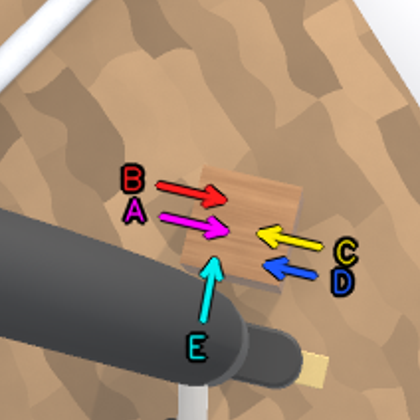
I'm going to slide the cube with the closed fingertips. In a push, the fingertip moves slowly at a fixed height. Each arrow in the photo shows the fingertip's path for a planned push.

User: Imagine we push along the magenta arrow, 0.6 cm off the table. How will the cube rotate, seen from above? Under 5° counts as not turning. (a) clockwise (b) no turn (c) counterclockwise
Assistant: b

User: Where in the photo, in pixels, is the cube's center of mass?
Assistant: [243, 231]
